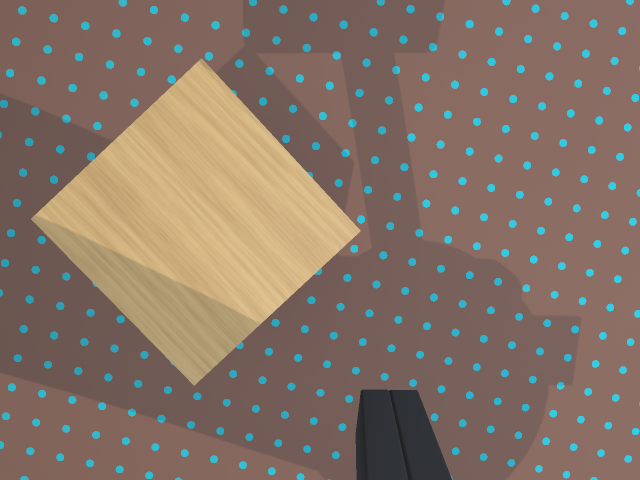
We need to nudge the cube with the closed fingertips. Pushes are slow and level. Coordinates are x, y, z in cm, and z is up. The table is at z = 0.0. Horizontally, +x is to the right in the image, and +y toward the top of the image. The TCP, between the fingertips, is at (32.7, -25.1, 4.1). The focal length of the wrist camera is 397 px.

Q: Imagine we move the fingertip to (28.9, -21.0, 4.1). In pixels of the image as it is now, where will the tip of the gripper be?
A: (235, 252)

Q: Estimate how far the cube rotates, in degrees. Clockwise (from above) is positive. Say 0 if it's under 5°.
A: 0
